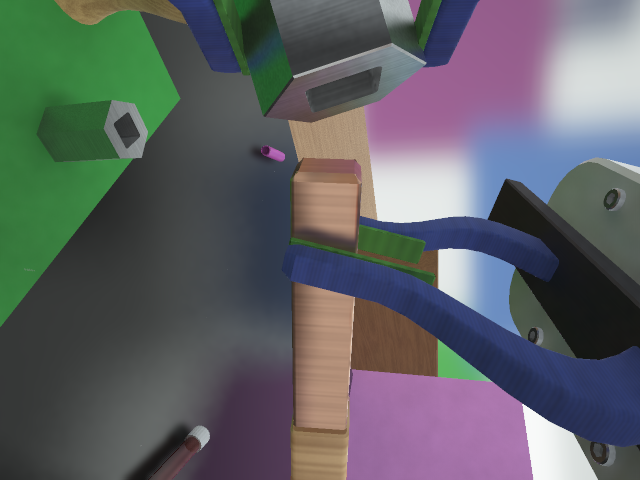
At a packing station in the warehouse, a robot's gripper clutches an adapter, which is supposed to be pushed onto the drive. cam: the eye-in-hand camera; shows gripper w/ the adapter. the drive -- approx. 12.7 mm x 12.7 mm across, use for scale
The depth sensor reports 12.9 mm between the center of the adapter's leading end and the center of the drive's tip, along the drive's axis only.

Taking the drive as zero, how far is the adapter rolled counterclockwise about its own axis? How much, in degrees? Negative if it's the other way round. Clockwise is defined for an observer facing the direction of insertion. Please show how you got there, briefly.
Across its leading end, its midline runs from (268, 116) to (421, 66)
Matched to the drive, that would run from (269, 117) to (422, 64)
So it's rolled about 3° counterclockwise
Answer: 3
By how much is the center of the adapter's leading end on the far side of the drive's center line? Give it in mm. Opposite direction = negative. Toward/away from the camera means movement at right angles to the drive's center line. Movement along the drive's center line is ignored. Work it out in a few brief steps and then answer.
Leading end at (344, 91), drive at (327, 165)
Gap along the axis ≈ 12.9 mm
Pushed straight on, it lands at (341, 163)
Its miss has a component of 2.1 px farther from the camera
Scale that way ≈ 1.4 px/mm
Offset = 2.1 / 1.4 = 1.5 mm
Answer: 1.5
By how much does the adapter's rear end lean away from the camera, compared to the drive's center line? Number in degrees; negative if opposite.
25
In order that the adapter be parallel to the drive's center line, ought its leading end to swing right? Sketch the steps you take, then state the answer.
Leading end at (344, 91)
10 mm back along its center line: (327, 37)
If it were straight, that would be at (346, 27)
The difference has a component of 18.6 px left
At about 5.85 px/mm, that's 18.6 / 5.85 = 3.2 mm
Its rear end leans asin(3.2 / 10) = 19° that way, so its leading end points right
Answer: no
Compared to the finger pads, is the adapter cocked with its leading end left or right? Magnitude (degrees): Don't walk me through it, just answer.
16 degrees right
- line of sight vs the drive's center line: 75 degrees
